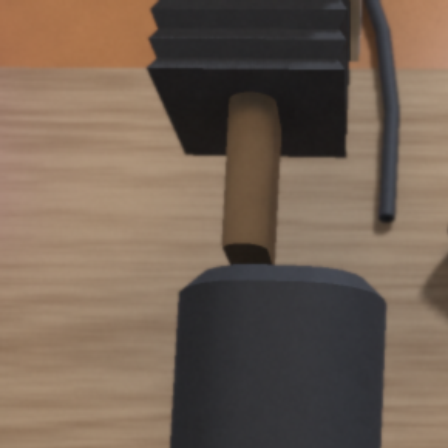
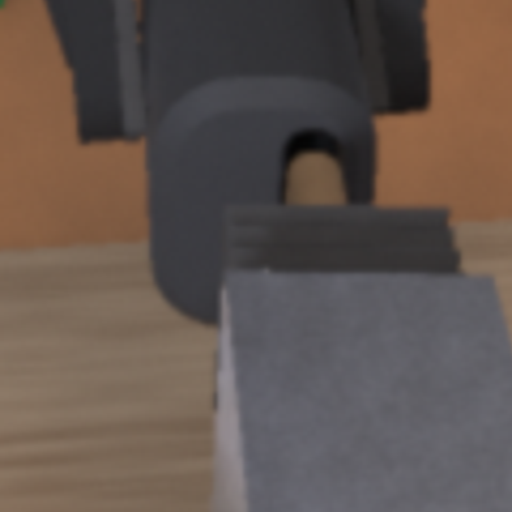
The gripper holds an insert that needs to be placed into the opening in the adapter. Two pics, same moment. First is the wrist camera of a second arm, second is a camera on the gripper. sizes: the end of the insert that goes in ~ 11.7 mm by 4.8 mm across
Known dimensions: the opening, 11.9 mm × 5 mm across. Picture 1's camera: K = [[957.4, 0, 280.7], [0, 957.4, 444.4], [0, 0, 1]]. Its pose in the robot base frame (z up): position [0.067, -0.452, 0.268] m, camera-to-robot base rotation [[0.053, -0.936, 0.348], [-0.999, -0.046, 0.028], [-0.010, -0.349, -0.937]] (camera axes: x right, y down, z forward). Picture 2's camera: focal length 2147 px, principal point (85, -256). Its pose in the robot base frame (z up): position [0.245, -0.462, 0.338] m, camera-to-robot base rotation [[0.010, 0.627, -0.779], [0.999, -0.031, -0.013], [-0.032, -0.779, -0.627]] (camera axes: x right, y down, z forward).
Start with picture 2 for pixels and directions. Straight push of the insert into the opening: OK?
Yes. It's lined up and straight, so guide it straight in.
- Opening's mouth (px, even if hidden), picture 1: (246, 285)
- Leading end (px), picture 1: (248, 259)
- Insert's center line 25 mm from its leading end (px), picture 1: (260, 26)
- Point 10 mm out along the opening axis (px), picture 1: (251, 191)
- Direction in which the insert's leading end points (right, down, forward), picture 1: [-0.05, 1.00, -0.08]
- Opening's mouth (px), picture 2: (309, 186)
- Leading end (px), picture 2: (311, 204)
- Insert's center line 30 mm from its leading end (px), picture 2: (349, 431)
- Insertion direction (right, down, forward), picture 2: [0.00, -0.39, 0.92]
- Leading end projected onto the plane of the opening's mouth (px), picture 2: (308, 186)
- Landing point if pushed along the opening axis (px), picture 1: (247, 285)
